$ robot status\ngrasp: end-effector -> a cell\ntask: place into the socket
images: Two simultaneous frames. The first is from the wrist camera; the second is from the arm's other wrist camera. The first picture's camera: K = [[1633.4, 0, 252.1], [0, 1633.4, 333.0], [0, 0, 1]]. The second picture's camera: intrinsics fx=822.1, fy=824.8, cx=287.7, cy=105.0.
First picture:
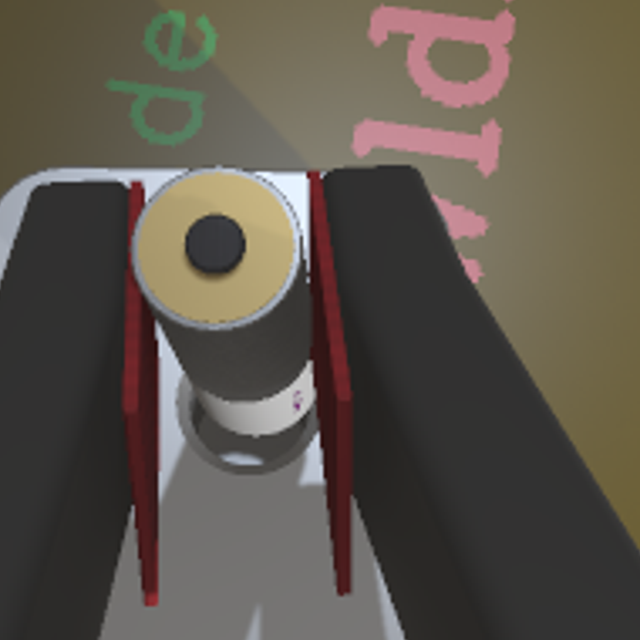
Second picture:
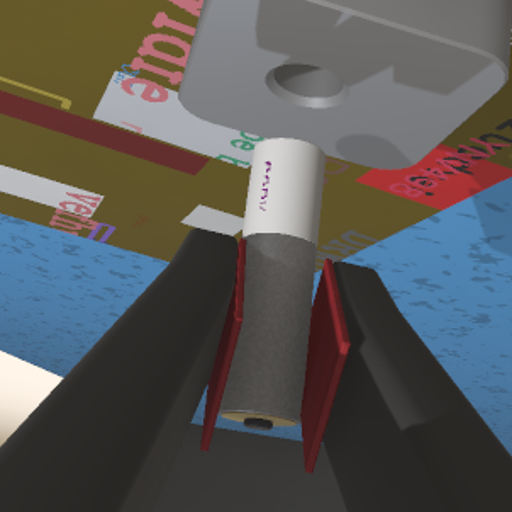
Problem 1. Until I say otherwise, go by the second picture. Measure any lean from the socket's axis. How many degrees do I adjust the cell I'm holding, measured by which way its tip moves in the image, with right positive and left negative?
4°
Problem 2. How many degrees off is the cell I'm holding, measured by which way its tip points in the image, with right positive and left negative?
-4°
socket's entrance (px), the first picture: (249, 402)
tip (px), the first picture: (257, 373)
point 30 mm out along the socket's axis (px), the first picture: (248, 342)
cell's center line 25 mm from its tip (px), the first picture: (239, 319)
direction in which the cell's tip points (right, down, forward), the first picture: [0.07, 0.23, 0.97]
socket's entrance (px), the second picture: (307, 86)
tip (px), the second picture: (290, 152)
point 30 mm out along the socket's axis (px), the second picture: (281, 223)
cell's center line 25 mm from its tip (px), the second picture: (275, 275)
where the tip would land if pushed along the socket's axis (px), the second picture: (302, 86)
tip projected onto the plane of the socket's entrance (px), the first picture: (256, 401)
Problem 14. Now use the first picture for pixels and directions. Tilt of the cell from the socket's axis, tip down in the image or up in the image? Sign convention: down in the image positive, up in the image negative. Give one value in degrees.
-1
